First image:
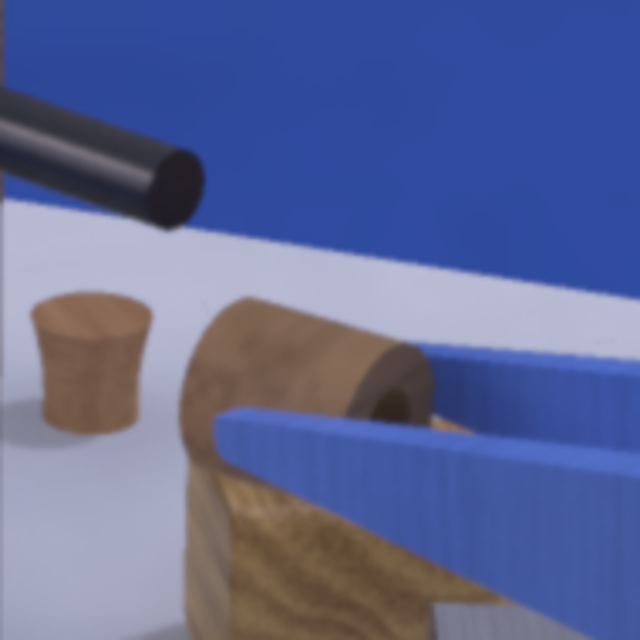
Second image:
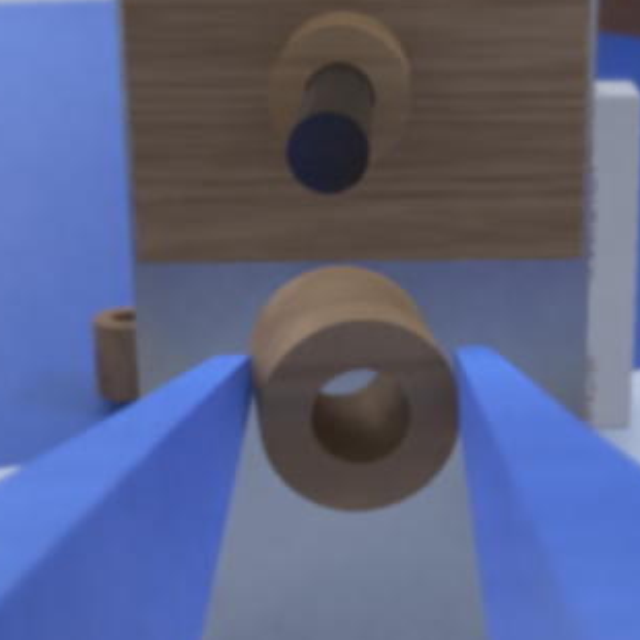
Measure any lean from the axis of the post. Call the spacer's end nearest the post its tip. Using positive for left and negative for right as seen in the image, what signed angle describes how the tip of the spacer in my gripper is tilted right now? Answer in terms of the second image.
8°

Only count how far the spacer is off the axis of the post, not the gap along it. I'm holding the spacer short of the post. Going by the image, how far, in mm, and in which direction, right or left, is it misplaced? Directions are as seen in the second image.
1.2 mm, right

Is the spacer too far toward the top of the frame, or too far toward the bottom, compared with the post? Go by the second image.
Too far toward the bottom
